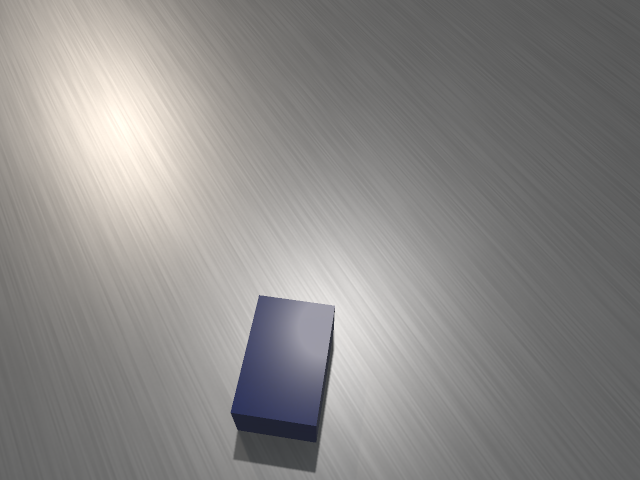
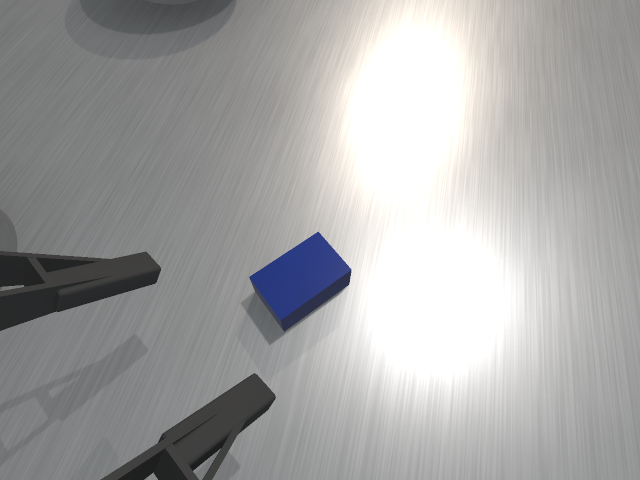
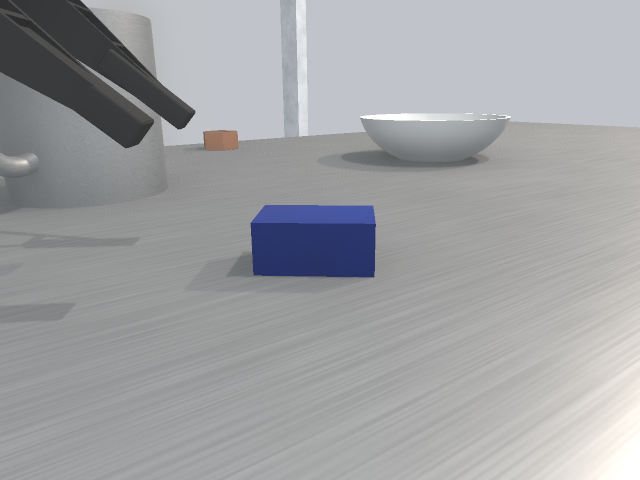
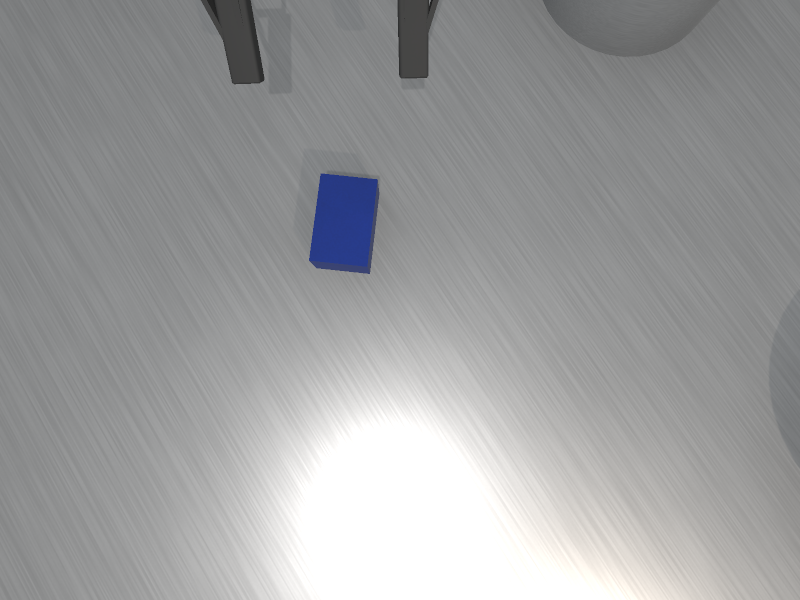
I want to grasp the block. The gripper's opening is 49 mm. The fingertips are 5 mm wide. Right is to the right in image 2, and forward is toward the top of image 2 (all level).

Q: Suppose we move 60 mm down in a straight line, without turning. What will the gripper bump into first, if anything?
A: The table
